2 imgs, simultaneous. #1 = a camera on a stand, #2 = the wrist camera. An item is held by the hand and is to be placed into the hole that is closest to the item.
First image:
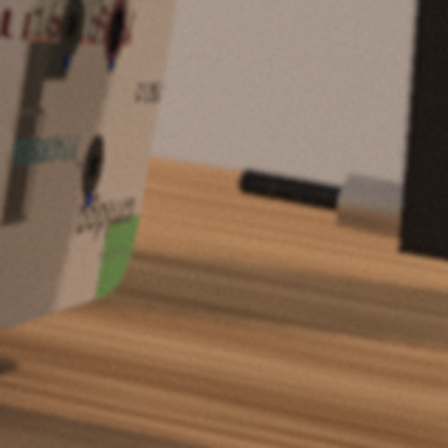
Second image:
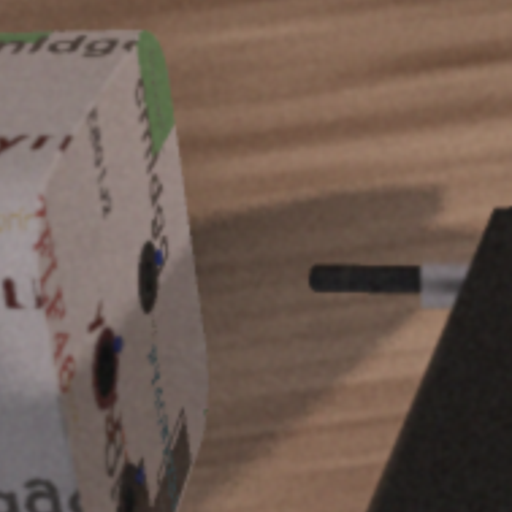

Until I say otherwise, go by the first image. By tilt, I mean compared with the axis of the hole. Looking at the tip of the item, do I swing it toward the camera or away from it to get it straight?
Toward

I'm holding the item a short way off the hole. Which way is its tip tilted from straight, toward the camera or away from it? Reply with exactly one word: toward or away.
away

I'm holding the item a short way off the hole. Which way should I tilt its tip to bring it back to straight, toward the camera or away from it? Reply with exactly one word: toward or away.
toward

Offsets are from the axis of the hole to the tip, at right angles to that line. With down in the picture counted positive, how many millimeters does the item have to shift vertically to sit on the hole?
2 mm

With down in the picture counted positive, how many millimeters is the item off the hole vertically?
-2 mm

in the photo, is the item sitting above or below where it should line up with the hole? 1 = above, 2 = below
1
